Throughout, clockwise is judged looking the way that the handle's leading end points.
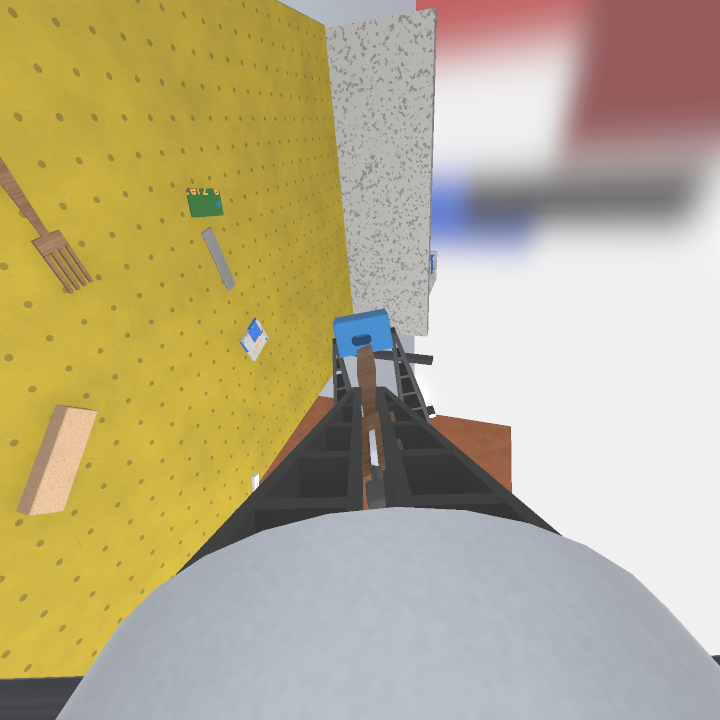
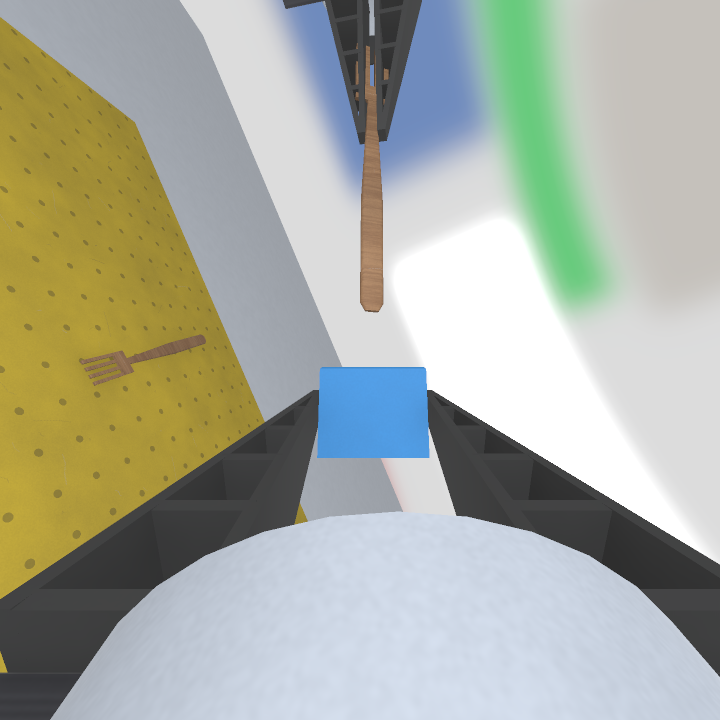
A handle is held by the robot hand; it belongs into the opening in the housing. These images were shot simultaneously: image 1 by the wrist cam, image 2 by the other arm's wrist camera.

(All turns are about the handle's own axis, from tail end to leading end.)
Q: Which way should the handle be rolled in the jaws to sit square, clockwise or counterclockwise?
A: Clockwise
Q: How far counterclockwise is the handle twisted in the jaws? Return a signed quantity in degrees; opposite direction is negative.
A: +24
